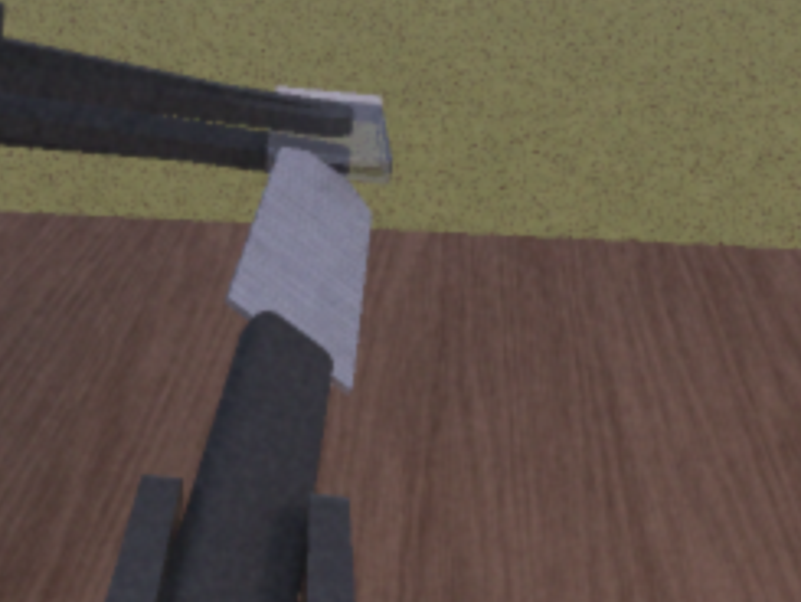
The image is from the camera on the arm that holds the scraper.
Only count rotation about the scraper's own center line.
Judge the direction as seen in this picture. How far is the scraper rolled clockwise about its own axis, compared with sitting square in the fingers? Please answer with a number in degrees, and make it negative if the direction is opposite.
+31
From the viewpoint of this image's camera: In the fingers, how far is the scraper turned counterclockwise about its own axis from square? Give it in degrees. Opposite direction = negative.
-31
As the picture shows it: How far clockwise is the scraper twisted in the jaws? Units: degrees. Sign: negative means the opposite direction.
+31
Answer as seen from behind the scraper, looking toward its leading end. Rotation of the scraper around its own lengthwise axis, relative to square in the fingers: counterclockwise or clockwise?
clockwise
